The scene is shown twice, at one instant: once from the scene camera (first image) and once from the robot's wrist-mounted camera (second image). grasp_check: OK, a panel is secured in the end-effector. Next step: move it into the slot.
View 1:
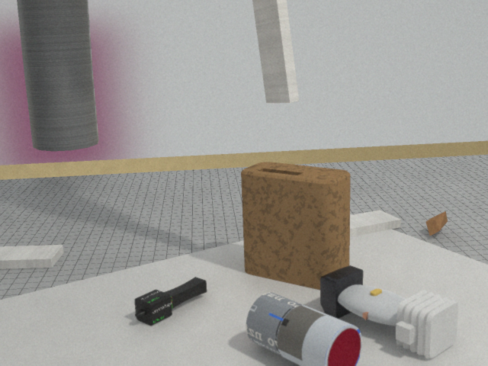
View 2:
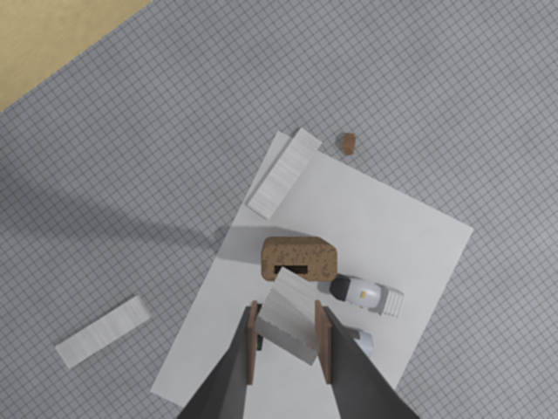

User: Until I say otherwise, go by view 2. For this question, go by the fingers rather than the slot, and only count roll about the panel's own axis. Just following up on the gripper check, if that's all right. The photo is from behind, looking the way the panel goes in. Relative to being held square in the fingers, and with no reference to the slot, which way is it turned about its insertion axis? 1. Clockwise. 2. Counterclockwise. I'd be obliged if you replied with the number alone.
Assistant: 1

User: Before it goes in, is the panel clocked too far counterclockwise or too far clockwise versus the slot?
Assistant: clockwise

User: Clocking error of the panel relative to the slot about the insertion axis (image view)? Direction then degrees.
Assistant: CW 29 deg

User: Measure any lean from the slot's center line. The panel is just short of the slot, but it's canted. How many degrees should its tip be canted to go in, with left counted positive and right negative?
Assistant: +7°

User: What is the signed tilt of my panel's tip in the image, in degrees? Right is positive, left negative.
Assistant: 7°

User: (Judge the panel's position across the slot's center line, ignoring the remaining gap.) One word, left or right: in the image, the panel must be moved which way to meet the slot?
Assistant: left

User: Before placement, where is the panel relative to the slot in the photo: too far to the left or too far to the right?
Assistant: It's too far to the right.

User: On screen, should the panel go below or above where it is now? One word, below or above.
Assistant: below
